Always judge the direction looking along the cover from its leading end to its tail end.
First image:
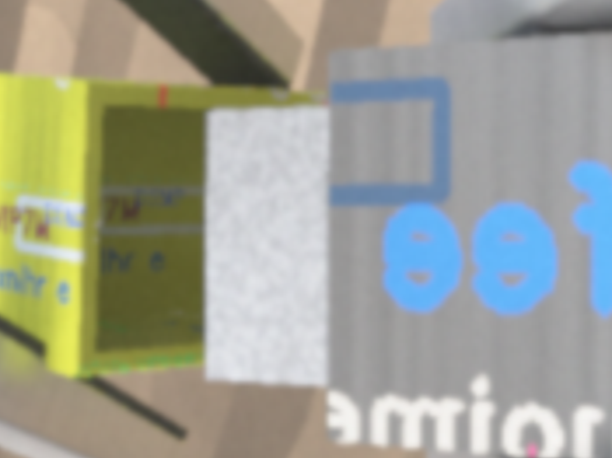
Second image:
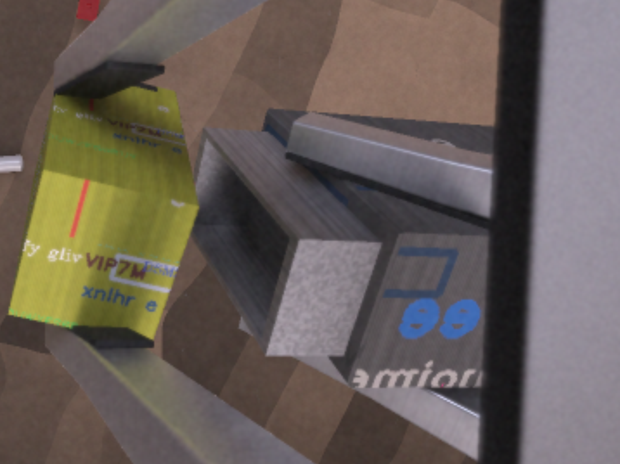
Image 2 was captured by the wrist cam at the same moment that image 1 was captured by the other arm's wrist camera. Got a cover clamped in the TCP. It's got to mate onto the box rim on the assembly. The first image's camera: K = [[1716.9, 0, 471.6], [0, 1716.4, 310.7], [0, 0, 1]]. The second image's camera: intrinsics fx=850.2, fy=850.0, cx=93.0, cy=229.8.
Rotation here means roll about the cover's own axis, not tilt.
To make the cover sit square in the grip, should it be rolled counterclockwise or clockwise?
clockwise
